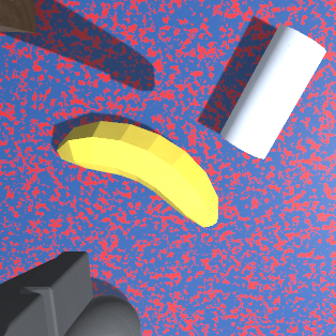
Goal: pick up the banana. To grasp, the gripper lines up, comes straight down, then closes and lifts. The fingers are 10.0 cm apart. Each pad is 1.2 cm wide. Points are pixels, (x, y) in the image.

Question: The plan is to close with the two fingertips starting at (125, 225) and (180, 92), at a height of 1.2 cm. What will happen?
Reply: It's held firmly, and lifts cleanly.
